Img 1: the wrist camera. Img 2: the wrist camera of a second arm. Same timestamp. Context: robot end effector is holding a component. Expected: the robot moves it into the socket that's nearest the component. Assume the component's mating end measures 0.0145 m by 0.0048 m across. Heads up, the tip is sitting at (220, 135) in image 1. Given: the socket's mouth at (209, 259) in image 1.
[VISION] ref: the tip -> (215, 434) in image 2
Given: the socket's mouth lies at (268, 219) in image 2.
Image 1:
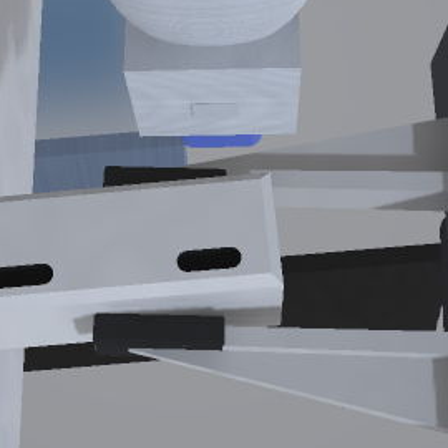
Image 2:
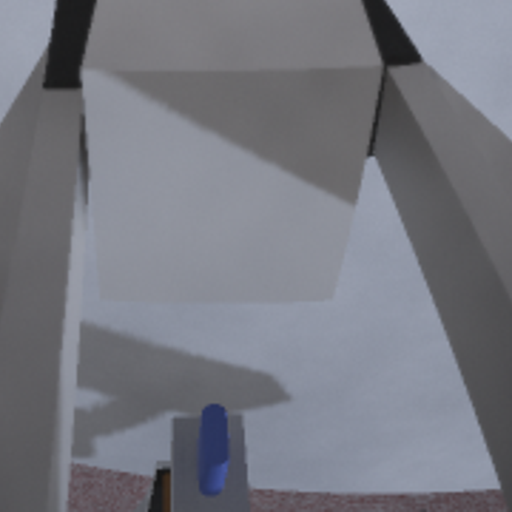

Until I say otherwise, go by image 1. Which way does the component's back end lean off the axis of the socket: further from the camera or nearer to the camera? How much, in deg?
0.0°

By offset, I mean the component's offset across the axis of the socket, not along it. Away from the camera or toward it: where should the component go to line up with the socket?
Toward it

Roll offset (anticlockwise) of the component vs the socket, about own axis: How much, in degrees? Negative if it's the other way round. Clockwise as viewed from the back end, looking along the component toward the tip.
-4.6

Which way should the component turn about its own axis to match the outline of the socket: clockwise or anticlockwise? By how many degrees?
Anticlockwise, 4.6°
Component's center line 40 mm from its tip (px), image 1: (211, 17)
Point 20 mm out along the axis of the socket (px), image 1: (204, 229)
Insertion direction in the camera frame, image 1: [0.07, 0.46, 0.89]
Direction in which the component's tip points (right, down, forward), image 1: [0.07, 0.46, 0.89]
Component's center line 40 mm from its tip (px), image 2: (203, 504)
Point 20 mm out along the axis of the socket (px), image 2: (256, 302)
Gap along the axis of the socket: 57.9 mm
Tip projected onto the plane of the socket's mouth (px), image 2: (240, 246)
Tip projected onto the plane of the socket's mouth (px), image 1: (229, 241)
